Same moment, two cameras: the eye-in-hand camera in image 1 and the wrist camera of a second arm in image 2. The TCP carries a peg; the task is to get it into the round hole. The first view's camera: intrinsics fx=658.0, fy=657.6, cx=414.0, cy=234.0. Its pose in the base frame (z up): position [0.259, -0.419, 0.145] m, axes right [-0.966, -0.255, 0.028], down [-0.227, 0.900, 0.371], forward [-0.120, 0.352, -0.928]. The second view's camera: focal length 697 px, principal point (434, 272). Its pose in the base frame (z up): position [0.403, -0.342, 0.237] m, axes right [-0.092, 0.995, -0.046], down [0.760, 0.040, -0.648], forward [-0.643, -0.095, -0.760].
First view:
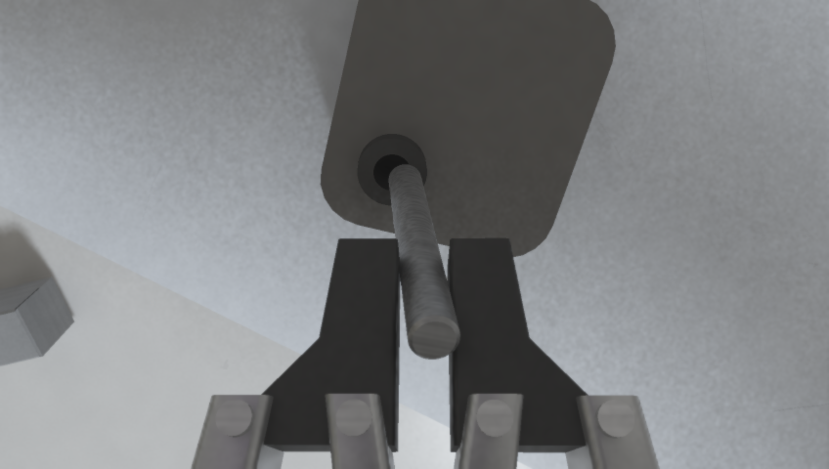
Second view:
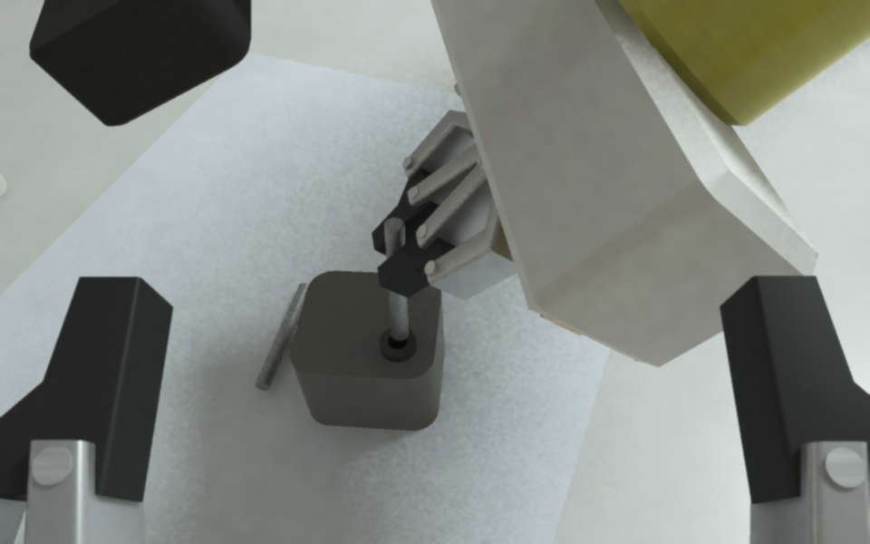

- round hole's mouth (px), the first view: (392, 172)
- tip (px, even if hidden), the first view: (404, 179)
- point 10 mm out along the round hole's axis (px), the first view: (392, 187)
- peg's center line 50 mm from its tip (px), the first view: (427, 304)
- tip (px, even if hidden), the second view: (399, 334)
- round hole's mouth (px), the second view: (397, 341)
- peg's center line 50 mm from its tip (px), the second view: (395, 242)
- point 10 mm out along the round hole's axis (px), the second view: (395, 326)
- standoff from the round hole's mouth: 0.4 mm
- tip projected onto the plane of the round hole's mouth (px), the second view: (400, 335)
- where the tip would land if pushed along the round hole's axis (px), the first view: (404, 178)

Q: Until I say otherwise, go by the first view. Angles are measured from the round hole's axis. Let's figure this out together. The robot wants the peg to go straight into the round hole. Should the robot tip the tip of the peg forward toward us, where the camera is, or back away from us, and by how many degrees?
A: Back away from us, 3.5 degrees.

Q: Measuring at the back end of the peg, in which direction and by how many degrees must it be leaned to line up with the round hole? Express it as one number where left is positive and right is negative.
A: +2.8°

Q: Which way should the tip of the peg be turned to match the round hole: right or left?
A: Right

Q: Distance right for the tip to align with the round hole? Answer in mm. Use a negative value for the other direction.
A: -2.6

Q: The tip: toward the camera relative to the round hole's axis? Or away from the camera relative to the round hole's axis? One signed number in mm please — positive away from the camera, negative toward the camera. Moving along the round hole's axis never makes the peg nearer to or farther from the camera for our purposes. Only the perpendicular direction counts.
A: +1.3
